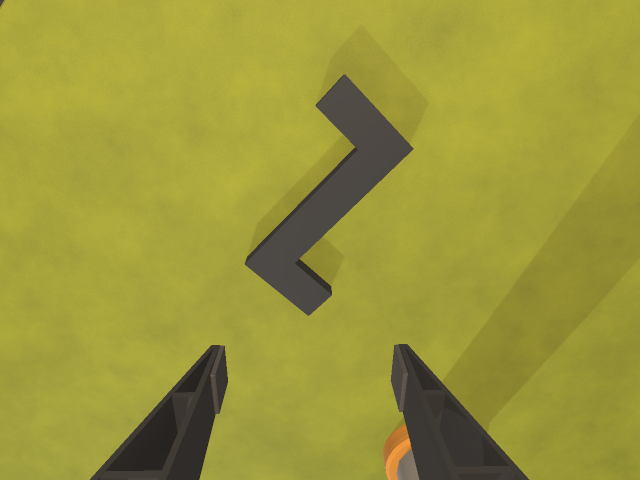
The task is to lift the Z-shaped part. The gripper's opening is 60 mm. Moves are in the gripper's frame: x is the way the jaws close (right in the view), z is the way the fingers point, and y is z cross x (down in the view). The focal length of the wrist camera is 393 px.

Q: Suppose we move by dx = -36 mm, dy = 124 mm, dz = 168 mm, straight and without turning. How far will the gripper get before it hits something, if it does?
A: All the way

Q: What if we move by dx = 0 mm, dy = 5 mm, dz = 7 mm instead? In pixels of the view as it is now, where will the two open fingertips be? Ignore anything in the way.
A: [231, 362] and [387, 361]

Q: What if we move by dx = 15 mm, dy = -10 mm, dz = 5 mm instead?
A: [267, 332] and [431, 332]
